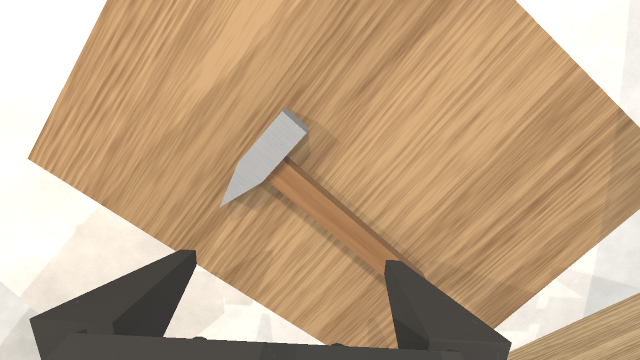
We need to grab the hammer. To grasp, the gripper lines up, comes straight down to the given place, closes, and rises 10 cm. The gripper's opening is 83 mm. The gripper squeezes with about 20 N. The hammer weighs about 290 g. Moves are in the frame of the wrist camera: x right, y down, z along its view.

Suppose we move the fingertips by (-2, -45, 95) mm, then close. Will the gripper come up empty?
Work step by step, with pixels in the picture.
Open fingertips: (242, 165) and (355, 171)
Their height above the table: 17 mm
Way in: a finger hits the hammer at (234, 171).
Answer: Yes.

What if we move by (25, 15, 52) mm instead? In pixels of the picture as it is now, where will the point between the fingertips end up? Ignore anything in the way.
(339, 264)

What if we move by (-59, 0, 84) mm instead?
(217, 231)

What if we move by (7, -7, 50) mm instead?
(310, 228)

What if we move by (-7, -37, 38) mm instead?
(285, 178)
